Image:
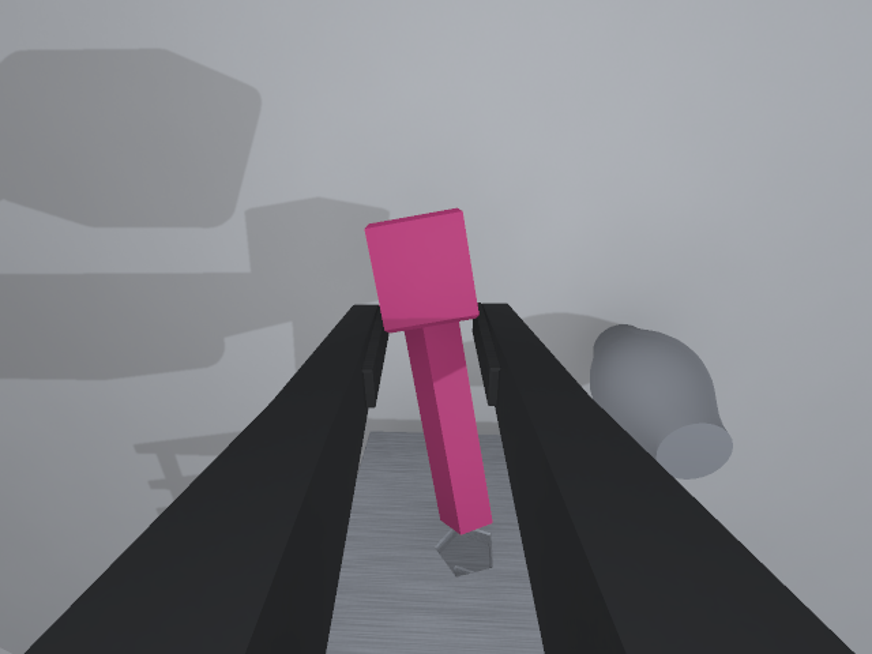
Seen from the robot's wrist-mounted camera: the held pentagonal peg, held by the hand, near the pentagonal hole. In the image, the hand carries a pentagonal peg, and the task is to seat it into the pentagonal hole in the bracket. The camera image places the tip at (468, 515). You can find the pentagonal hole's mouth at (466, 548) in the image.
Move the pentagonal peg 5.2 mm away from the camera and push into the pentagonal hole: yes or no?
No. That move goes the wrong way. Tilt the pentagonal peg's rear end 11 degrees right and 14 degrees toward the camera, pivoting on its tip. Roll it 4 degrees clockwise, as seen from its rear end. Shift the pentagonal peg 5.2 mm toward the camera. Then slide it straight in.
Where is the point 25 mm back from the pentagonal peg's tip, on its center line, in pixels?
(453, 433)
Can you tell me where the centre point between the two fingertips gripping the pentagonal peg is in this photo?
(430, 318)
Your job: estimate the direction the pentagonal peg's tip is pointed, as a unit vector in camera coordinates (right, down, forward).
[0.17, 0.97, 0.18]
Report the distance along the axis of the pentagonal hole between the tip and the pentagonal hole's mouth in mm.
6.6 mm
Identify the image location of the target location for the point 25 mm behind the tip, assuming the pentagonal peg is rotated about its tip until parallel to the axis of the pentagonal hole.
(470, 446)
